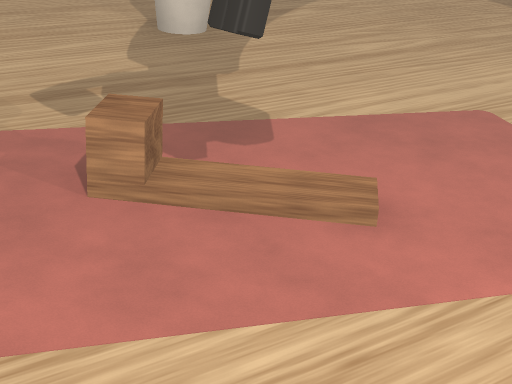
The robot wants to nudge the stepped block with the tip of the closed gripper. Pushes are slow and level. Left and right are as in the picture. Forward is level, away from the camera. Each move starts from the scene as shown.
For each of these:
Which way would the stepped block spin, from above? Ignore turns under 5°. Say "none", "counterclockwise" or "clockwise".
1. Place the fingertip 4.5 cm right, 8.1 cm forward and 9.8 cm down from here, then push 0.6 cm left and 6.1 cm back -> clockwise
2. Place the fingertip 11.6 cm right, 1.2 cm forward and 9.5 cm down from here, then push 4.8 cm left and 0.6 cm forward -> none
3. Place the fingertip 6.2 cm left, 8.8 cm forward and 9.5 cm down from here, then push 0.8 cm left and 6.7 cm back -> counterclockwise
